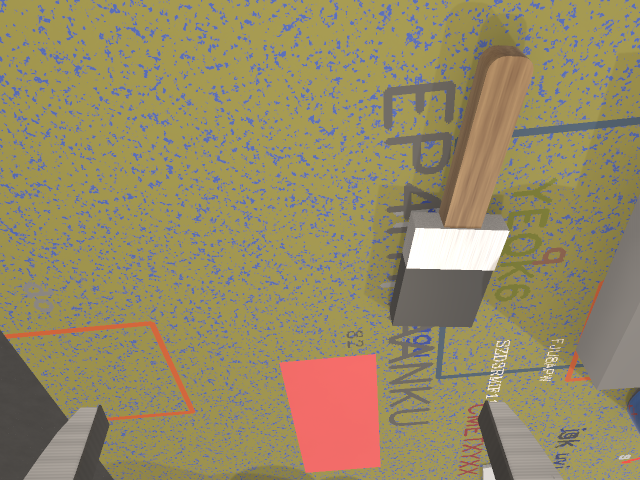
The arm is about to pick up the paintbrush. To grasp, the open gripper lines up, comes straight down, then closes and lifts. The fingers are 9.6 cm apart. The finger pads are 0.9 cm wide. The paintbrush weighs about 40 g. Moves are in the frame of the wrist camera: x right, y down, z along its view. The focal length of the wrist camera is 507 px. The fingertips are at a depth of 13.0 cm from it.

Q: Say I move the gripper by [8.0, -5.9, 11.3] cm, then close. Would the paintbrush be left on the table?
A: No.
